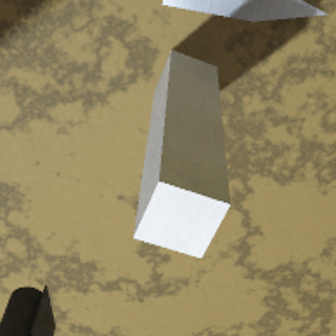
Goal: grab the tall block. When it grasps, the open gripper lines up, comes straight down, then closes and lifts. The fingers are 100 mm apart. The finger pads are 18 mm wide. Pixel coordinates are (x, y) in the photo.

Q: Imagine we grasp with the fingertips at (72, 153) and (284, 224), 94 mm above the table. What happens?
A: It's held firmly, and lifts cleanly.
